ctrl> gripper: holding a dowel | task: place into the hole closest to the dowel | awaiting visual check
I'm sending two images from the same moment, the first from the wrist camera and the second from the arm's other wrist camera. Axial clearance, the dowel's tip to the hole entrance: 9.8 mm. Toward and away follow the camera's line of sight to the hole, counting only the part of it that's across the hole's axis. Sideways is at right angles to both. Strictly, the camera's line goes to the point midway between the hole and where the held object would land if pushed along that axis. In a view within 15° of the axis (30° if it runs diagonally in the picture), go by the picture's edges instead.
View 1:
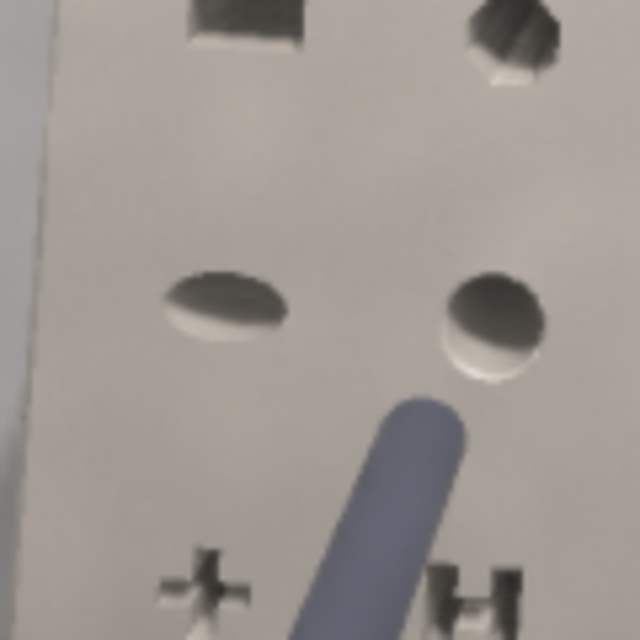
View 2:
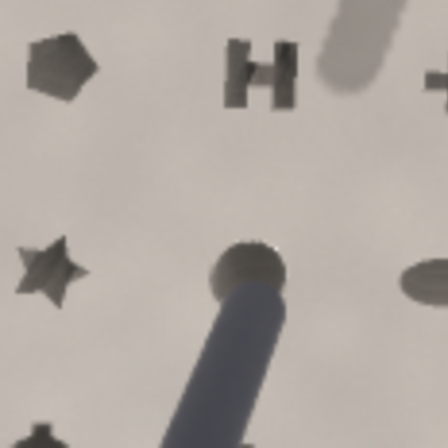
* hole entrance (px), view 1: [492, 326]
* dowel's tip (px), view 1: [421, 441]
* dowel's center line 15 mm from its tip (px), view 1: [361, 595]
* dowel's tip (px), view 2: [253, 312]
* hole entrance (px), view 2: [248, 277]
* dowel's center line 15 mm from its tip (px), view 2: [208, 425]
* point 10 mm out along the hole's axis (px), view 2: [225, 343]
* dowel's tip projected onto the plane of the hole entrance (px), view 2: [274, 250]
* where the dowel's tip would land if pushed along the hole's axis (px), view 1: [457, 363]
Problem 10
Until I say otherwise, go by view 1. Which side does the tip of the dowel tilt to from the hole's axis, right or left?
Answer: left
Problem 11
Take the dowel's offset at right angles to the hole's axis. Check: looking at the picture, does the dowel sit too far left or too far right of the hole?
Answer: Too far left
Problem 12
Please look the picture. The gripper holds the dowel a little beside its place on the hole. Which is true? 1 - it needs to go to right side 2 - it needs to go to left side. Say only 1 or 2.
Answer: 1
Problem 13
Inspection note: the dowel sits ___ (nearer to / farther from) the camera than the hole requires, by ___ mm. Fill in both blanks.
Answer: Farther from, 3.9 mm
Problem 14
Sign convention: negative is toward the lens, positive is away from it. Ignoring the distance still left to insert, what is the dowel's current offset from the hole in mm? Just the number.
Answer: 3.9
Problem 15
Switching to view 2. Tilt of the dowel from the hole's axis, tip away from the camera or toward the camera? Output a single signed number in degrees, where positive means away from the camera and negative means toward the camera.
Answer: 1
